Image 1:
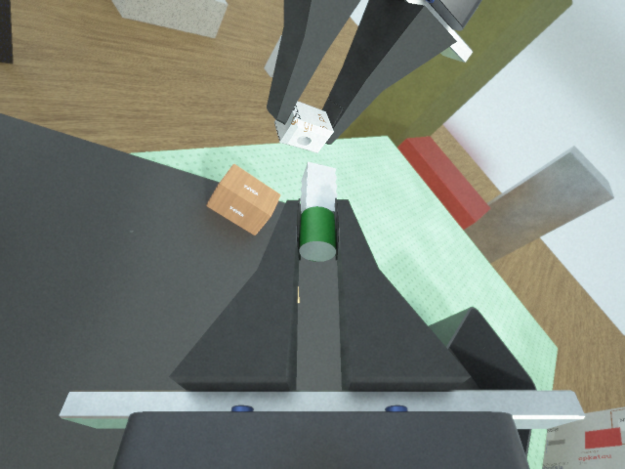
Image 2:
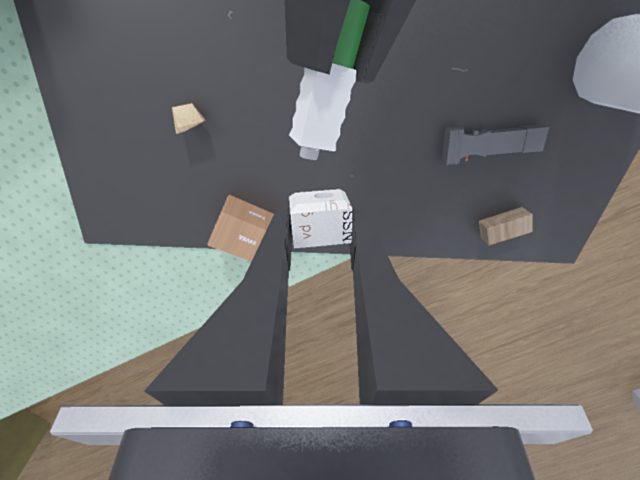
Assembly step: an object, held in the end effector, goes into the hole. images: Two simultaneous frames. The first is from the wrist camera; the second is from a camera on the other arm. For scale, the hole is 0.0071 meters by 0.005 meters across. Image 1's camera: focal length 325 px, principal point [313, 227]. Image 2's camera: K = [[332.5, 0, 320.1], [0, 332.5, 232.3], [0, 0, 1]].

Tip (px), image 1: [318, 167]
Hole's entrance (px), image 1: [304, 140]
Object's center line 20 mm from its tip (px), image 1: [318, 199]
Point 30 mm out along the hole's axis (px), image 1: [320, 192]
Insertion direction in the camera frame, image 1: [-0.24, -0.83, 0.50]
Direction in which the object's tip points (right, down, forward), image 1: [0.02, -0.77, 0.64]
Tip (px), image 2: [308, 157]
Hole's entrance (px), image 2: [323, 195]
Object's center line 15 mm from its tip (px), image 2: [319, 112]
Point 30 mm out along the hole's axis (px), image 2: [319, 106]
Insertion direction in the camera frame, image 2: [0.04, 0.87, 0.50]
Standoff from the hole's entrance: 14 mm
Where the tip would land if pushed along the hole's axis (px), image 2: [310, 195]
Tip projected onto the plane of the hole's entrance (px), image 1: [310, 145]
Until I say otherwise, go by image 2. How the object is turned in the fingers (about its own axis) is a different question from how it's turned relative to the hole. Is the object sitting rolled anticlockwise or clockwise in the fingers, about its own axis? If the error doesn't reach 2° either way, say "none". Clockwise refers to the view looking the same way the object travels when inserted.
Clockwise
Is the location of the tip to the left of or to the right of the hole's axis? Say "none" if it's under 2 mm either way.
Left
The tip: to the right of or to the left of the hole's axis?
Left
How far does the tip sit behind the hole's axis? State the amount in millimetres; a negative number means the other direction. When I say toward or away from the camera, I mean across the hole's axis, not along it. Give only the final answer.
1
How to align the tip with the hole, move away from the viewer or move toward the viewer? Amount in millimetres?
1 mm toward
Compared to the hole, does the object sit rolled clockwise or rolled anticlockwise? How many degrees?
15° anticlockwise
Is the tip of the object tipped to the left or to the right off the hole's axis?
Left
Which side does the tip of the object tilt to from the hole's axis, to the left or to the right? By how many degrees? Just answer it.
17° left
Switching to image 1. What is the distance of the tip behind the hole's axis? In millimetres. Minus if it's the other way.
4
